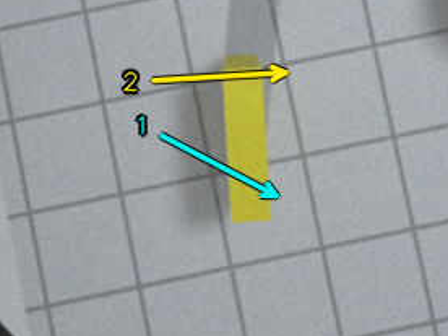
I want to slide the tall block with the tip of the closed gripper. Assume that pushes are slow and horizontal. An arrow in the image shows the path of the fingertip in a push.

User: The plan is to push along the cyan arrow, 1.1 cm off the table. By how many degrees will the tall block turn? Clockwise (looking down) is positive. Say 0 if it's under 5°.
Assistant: -37
